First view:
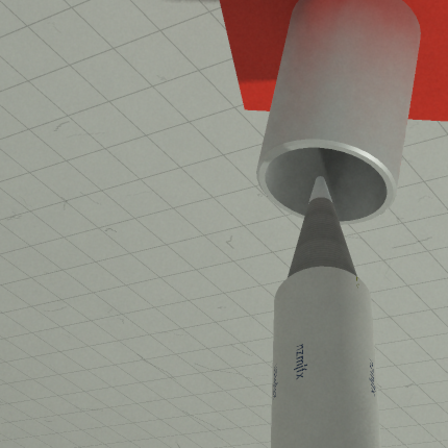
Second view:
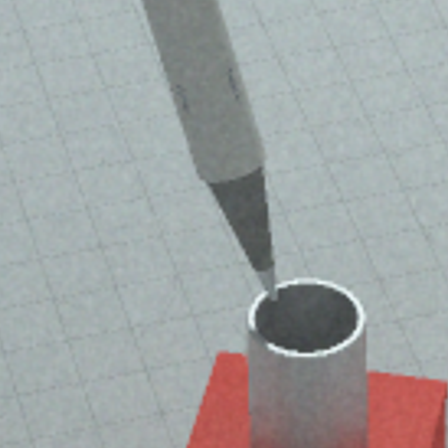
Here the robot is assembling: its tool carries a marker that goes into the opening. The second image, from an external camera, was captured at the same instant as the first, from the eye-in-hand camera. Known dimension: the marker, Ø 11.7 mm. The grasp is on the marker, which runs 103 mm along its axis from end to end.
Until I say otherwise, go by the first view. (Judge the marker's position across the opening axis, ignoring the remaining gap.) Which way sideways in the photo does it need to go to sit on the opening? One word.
right
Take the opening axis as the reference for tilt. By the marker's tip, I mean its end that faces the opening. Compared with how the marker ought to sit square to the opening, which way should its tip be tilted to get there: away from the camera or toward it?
Toward it
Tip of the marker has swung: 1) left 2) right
1
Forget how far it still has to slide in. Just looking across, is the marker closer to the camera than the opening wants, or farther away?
closer
